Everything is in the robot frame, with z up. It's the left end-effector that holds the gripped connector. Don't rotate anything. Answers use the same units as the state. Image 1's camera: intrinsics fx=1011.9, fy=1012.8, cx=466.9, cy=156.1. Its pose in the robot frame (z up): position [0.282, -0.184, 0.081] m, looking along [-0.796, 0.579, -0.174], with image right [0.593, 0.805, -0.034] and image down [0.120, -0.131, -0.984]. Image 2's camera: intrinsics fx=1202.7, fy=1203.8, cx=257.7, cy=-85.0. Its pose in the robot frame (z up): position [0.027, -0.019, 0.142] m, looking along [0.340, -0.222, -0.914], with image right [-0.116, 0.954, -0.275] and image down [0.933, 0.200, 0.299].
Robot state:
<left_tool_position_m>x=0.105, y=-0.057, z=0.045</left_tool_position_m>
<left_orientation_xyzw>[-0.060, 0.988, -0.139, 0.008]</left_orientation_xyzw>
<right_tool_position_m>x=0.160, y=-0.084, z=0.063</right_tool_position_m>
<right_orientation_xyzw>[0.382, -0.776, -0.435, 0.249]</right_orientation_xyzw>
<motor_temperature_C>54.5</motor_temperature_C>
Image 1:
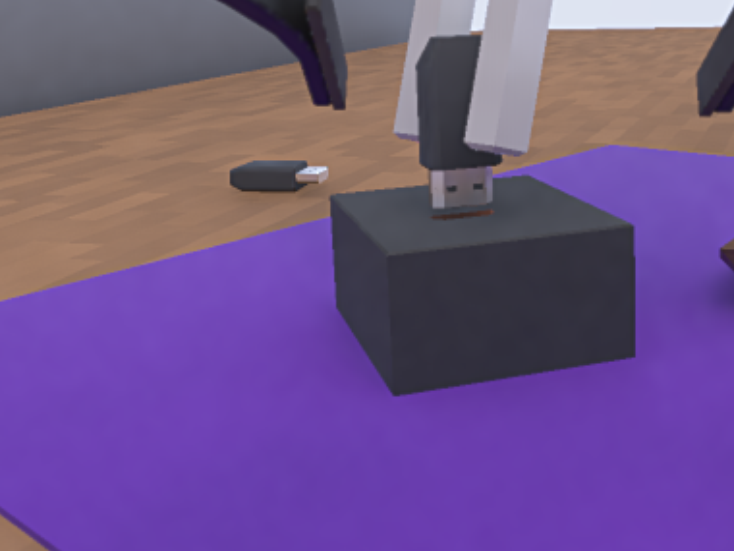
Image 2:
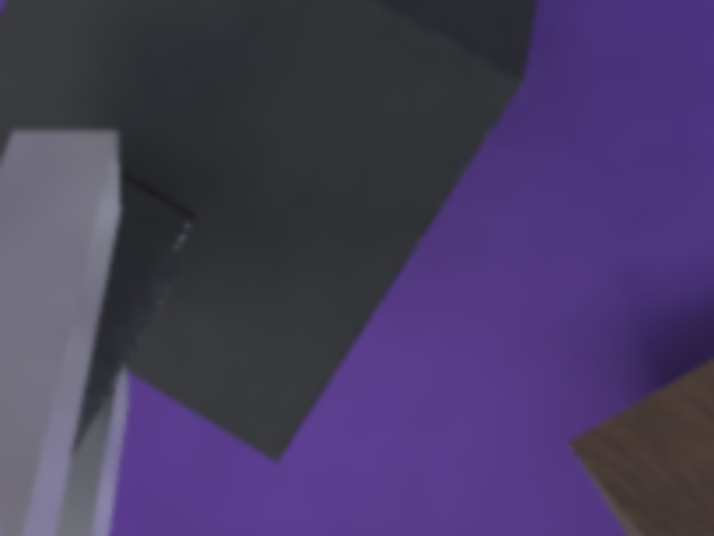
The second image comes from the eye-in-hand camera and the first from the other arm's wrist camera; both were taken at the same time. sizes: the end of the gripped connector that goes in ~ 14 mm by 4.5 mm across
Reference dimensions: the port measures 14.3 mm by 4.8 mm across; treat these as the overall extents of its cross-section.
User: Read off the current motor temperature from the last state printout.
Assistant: 54.5 C
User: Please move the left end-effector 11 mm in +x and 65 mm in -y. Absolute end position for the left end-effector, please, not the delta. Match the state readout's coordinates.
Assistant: x=0.116, y=-0.122, z=0.045
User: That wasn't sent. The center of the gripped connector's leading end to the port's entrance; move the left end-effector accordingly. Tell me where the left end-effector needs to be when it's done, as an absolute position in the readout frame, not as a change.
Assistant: x=0.106, y=-0.058, z=0.043
